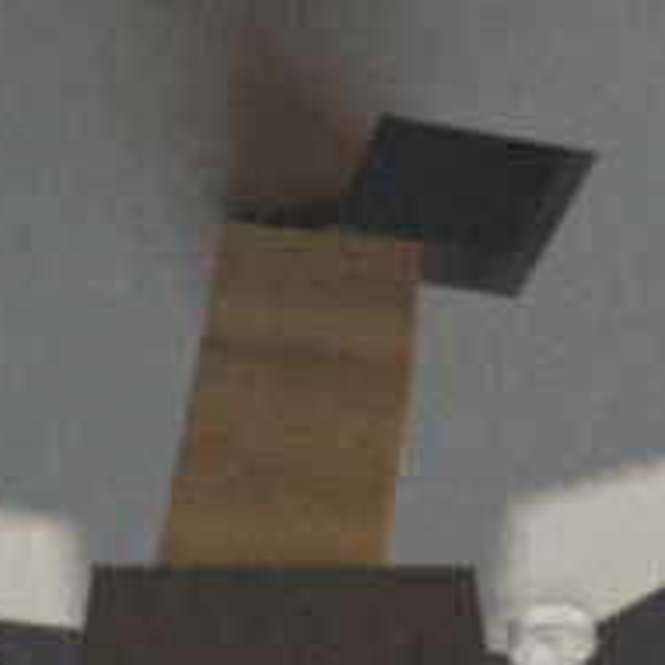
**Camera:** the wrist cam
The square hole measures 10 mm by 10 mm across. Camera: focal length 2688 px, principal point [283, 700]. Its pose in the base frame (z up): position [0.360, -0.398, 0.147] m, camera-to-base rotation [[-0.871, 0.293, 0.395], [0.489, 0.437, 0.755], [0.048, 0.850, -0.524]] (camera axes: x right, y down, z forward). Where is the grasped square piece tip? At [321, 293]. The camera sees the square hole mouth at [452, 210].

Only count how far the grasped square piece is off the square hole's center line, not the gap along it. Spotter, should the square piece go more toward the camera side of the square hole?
Yes

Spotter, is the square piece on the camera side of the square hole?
No

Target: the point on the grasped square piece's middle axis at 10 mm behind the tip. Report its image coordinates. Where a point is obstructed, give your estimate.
[291, 470]

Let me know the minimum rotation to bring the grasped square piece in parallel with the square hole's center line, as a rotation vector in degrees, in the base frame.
[-5, -9, 0]

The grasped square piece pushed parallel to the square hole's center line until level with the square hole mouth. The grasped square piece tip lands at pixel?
[320, 277]

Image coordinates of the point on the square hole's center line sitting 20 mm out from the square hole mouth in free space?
[492, 586]

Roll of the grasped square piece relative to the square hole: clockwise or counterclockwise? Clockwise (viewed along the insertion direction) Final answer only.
Counterclockwise

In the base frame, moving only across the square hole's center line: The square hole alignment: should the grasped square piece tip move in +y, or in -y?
-y

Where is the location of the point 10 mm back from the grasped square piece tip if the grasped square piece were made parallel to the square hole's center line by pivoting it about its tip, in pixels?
[334, 471]

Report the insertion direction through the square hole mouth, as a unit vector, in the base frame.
[0.00, 0.00, -1.00]
